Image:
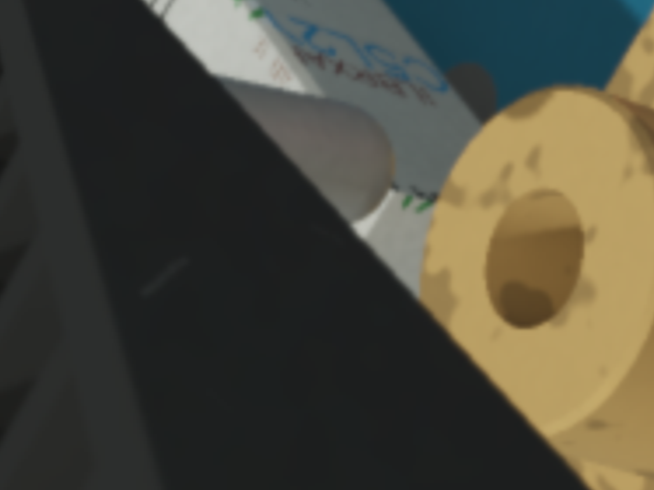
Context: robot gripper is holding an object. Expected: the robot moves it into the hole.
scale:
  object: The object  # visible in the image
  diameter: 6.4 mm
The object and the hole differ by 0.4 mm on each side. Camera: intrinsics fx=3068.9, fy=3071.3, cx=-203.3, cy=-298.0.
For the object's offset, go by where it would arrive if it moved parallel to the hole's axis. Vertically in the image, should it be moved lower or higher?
Lower
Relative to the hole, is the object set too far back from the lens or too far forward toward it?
Too far back from the lens, 5.0 mm.
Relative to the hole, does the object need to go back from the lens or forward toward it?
Forward toward the lens, 5.0 mm.
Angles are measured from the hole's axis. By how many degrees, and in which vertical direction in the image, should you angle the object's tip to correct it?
5° down
